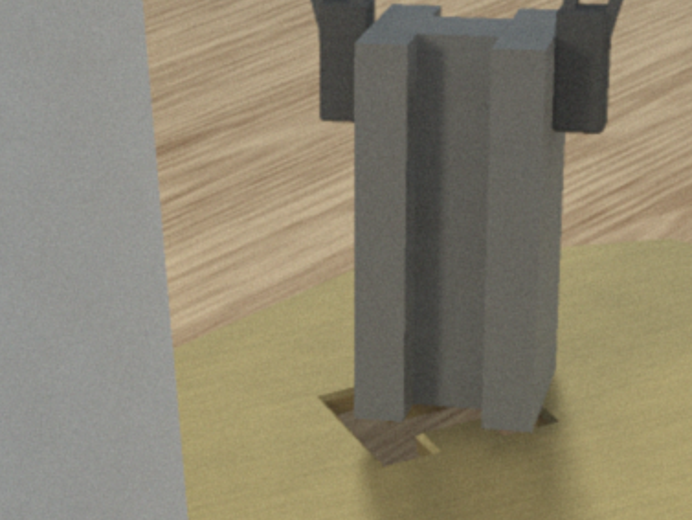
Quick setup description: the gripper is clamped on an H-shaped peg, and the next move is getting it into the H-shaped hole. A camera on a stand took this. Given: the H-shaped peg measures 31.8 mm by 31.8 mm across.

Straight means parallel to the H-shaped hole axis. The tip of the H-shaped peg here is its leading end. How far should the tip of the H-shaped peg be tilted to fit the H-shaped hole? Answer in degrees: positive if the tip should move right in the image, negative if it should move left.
+5°

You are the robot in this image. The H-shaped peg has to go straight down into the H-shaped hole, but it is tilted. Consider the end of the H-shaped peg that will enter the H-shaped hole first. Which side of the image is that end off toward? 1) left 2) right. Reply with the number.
1

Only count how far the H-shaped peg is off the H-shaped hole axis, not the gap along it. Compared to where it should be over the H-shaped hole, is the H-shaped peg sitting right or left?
right

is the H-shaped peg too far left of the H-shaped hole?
no

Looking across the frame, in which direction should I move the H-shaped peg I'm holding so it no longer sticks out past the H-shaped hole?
To the left.

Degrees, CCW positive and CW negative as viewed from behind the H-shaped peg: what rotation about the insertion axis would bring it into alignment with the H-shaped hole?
33°

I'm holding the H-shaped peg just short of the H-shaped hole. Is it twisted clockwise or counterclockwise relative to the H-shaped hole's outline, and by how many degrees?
Clockwise, 33 degrees.

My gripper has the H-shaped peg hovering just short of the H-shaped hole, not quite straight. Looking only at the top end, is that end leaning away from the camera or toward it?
Away from the camera.

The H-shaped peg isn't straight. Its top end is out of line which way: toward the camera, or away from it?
away

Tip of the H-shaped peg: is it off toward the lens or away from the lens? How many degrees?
Toward the lens, 3°
